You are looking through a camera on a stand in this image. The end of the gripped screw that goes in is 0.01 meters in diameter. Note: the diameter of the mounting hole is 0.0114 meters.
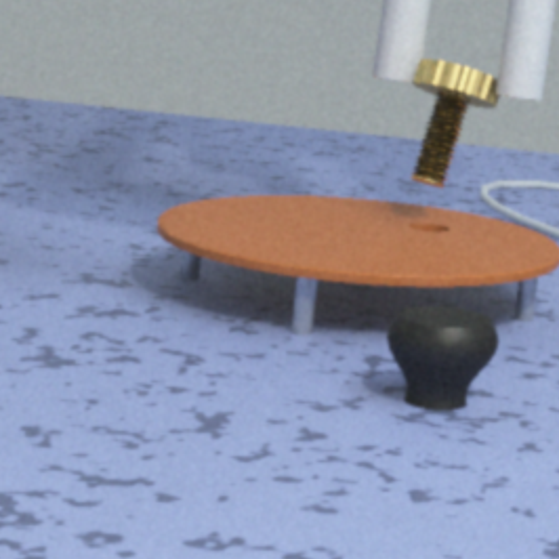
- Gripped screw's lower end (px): (427, 183)
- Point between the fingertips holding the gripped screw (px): (456, 88)
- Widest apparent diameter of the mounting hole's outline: 42 px
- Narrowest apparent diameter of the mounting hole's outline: 8 px
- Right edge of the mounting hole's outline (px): (450, 229)
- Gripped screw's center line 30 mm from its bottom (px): (459, 78)
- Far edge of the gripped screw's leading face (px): (426, 184)
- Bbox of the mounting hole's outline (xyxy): [408, 223, 450, 231]
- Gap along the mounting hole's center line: 11.5 mm
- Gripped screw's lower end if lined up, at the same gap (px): (434, 185)
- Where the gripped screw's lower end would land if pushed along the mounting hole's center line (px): (422, 224)

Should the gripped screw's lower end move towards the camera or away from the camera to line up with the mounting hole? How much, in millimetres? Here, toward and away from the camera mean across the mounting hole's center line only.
Hard to tell from this view: somewhere between 12.0 mm towards and 2.0 mm away. A closer look or another angle would help.

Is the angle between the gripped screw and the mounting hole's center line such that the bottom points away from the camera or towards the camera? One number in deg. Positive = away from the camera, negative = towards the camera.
-15

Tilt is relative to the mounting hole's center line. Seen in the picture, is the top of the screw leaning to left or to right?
right

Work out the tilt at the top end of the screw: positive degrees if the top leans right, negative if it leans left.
+10°
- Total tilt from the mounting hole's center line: 18°
